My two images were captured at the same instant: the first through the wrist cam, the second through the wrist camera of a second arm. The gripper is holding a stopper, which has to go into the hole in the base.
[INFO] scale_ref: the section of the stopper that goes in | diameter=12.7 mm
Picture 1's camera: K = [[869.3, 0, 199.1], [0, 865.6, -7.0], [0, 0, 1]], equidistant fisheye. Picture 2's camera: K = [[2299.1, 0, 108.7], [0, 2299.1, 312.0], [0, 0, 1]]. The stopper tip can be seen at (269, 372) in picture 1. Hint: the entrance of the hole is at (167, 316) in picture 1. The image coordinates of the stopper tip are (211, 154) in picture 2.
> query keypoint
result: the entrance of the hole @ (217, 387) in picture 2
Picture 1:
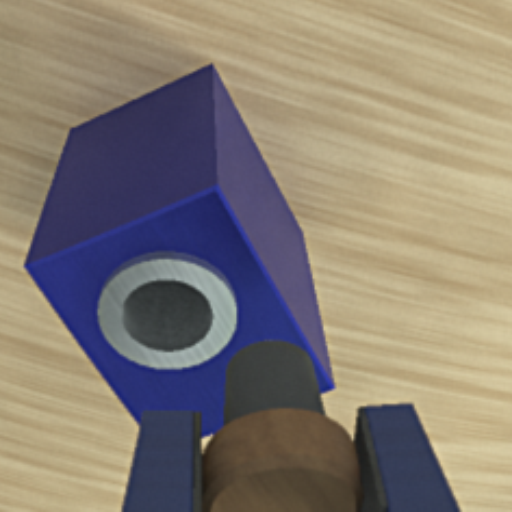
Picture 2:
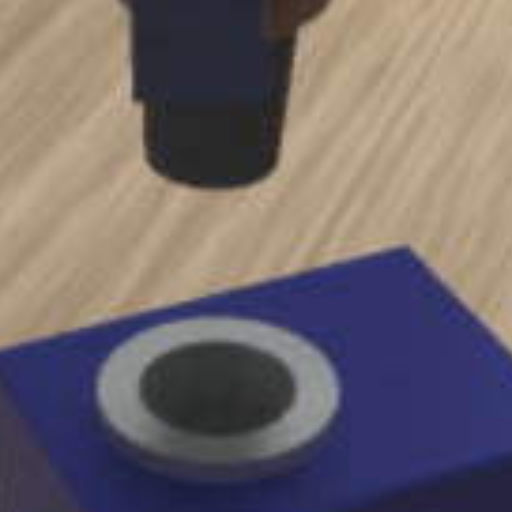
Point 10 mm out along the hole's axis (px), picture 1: (164, 359)
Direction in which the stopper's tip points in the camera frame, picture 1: [0.00, -0.29, 0.96]
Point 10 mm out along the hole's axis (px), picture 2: (219, 287)
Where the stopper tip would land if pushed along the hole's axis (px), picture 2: (209, 293)
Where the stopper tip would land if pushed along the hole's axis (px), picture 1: (262, 310)
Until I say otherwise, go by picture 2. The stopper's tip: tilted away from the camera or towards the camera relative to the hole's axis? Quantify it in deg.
0 deg
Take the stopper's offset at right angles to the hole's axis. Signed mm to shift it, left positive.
-0.8 mm
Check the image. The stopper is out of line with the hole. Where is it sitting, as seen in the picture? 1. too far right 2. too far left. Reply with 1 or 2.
2
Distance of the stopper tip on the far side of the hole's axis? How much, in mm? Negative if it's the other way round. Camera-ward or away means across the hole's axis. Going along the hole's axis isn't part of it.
13.6
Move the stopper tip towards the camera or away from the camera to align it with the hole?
Towards
